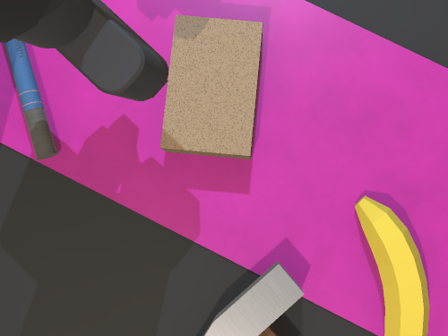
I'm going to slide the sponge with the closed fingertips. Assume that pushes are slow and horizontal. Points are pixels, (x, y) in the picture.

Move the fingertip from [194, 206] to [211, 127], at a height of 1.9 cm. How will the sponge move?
It slides along with almost no turn.
